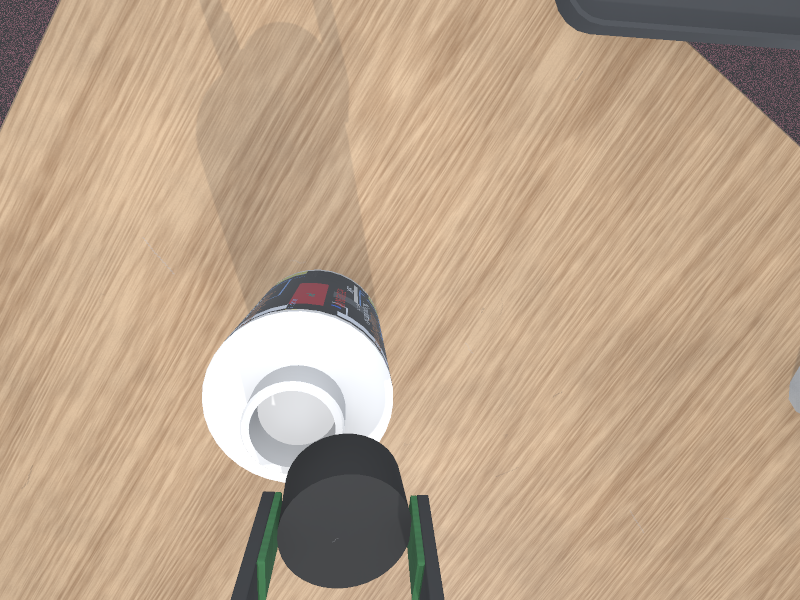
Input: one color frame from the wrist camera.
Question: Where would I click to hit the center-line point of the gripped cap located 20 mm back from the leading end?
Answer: [345, 527]

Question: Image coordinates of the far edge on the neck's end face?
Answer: [287, 473]

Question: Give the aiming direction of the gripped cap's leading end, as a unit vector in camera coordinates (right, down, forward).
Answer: [-0.16, -0.23, 0.96]

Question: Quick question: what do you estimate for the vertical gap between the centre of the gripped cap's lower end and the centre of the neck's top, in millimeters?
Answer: 1.1 mm

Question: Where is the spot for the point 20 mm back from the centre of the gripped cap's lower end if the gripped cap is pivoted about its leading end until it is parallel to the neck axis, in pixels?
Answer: [342, 527]

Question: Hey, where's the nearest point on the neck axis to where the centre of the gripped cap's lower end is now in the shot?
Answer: [292, 431]

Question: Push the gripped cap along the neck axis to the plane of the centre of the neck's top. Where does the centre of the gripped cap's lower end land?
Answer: [343, 482]

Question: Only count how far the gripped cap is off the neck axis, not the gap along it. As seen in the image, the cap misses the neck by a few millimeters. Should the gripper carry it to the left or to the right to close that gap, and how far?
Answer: To the left, 19.6 mm

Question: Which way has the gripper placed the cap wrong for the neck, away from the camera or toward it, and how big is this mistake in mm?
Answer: Away from the camera, 18.7 mm.

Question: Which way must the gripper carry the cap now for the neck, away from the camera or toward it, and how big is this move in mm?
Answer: Toward the camera, 18.7 mm.

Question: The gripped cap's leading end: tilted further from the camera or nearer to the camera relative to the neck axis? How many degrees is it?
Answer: further, 1°

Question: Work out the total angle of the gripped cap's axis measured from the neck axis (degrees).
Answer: 3°
